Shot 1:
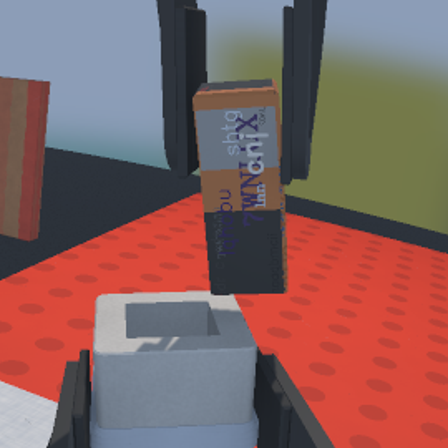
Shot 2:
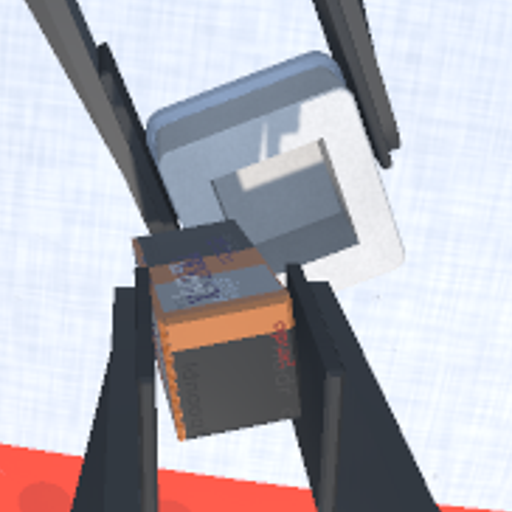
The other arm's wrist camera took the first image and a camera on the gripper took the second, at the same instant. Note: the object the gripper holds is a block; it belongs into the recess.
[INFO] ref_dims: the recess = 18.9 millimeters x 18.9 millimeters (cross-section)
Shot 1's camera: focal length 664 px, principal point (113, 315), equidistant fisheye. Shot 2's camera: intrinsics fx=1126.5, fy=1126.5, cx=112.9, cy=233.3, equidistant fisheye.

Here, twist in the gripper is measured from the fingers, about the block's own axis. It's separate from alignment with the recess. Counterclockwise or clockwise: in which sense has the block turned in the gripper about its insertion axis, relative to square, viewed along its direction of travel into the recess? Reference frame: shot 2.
Counterclockwise
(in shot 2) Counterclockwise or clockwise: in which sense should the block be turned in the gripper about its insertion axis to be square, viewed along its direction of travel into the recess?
Clockwise
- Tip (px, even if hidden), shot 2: (190, 276)
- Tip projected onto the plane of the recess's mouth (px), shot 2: (187, 258)
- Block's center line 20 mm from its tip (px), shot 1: (244, 189)
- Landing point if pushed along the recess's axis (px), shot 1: (248, 313)
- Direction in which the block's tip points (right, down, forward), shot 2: [-0.06, -0.24, 0.97]
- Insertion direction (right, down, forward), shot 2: [0.00, -0.34, 0.94]
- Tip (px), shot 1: (250, 279)
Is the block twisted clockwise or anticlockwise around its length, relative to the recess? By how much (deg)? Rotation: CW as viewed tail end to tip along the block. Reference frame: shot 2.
12.2 deg clockwise
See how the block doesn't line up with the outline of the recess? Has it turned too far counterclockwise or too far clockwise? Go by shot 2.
clockwise
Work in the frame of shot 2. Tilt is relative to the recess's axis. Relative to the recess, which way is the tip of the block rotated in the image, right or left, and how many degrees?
Left, 5.5 degrees
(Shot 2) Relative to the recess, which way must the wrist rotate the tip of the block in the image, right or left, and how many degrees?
Right, 5.5 degrees
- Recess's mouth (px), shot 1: (170, 318)
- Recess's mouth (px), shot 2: (286, 212)
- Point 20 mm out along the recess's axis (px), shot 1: (169, 227)
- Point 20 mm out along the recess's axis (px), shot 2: (306, 258)
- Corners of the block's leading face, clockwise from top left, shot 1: (218, 266), (282, 264), (284, 293), (214, 295)
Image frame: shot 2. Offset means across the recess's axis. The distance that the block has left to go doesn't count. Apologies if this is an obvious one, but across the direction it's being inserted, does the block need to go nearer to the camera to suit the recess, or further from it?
nearer
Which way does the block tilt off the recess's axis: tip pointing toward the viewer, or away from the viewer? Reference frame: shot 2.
Away
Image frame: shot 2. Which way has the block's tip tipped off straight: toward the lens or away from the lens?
Away from the lens, by 4.9°.
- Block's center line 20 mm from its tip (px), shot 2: (209, 316)
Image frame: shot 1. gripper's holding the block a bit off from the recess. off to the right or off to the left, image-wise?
to the right
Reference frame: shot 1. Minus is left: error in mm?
17 mm
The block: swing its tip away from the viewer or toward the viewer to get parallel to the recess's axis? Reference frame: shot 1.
Toward
